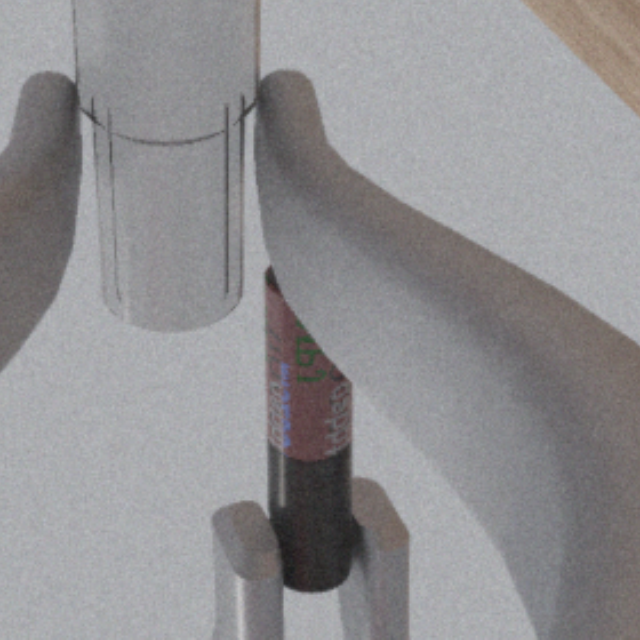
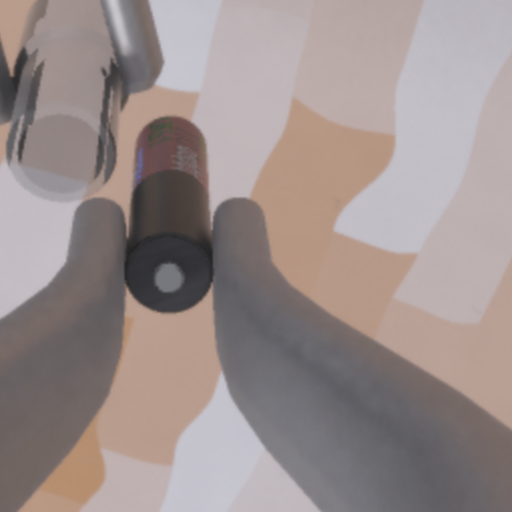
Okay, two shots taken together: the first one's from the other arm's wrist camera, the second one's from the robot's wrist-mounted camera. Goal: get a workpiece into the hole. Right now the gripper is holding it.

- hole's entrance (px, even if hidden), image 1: [172, 287]
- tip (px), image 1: [308, 273]
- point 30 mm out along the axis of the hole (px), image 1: [176, 476]
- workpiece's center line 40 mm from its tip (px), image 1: [310, 542]
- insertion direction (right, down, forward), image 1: [-0.02, -0.84, -0.54]
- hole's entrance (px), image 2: [61, 154]
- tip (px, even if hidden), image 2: [171, 149]
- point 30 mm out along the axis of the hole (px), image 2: [45, 258]
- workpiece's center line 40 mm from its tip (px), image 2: [169, 260]
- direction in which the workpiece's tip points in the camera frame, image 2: [0.01, -0.40, 0.92]
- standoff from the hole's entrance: 1 mm
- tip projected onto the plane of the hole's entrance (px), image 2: [171, 147]
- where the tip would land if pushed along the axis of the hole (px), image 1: [309, 268]
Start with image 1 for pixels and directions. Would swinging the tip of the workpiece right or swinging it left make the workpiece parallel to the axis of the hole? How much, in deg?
right, 1.6°
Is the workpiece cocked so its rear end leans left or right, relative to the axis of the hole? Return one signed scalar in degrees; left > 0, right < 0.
-1.6
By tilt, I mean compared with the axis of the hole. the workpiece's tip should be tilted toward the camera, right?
yes
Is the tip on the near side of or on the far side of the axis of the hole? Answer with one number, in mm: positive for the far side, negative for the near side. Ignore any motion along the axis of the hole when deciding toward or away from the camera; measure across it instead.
4
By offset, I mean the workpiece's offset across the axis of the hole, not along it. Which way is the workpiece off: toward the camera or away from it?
Away from the camera, 4 mm.
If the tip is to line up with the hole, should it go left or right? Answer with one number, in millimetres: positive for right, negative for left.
-16
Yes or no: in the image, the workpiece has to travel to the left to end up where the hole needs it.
Yes
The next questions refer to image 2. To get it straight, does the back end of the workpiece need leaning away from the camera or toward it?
Away from the camera
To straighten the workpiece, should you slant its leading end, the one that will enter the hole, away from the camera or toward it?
toward
